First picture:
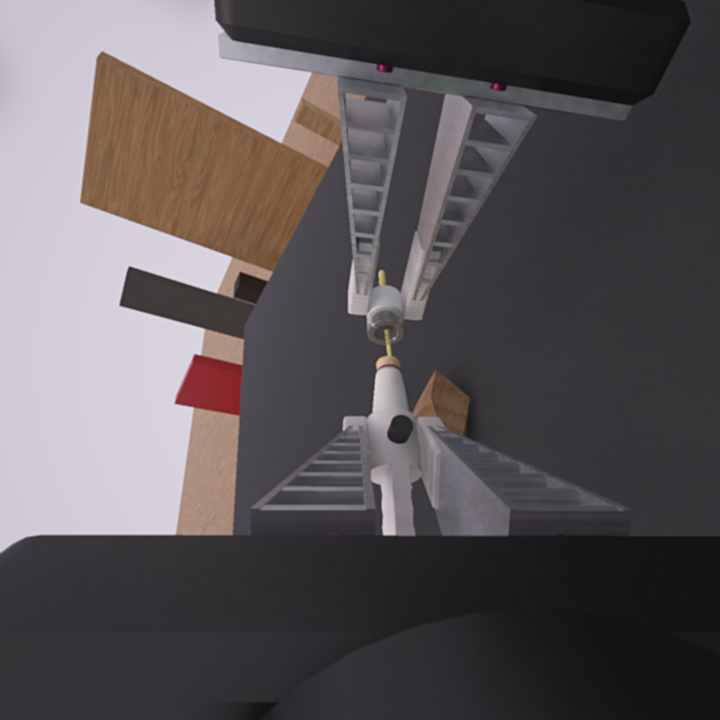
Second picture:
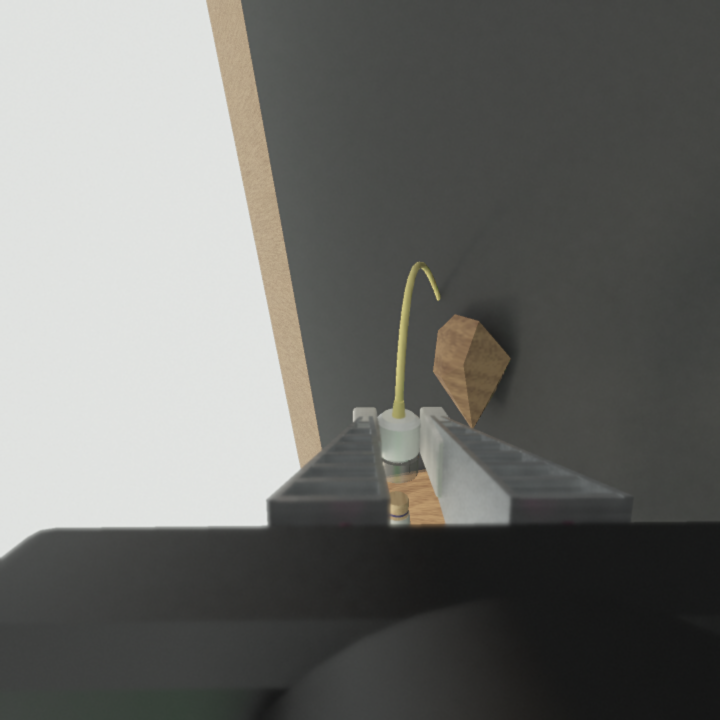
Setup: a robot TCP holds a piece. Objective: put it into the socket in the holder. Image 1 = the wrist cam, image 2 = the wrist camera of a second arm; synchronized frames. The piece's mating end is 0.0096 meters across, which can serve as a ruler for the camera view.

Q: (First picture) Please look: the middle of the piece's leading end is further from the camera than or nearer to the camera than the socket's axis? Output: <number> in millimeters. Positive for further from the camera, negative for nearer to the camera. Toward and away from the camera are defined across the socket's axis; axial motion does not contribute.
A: +2.4

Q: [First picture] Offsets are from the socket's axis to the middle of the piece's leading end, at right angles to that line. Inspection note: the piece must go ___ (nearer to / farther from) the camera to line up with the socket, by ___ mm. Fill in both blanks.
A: Nearer to, 2.4 mm

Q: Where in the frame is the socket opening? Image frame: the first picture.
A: [386, 333]

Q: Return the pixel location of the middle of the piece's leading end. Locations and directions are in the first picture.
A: [388, 362]

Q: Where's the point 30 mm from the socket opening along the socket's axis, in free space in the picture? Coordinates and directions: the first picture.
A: [389, 390]

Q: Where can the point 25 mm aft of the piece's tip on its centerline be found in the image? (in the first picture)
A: [391, 414]

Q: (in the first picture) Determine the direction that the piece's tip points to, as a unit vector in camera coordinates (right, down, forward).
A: [0.00, -0.78, 0.63]

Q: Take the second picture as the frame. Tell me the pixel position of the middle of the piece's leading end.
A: [397, 498]

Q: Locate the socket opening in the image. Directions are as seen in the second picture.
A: [396, 471]

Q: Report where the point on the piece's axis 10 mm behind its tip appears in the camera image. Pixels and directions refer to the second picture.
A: [396, 518]

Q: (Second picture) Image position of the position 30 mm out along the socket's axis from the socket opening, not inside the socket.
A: [395, 533]

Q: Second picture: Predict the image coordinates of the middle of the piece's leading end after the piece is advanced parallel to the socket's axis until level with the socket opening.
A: [398, 467]

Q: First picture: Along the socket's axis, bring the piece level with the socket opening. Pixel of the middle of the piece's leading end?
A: [386, 337]
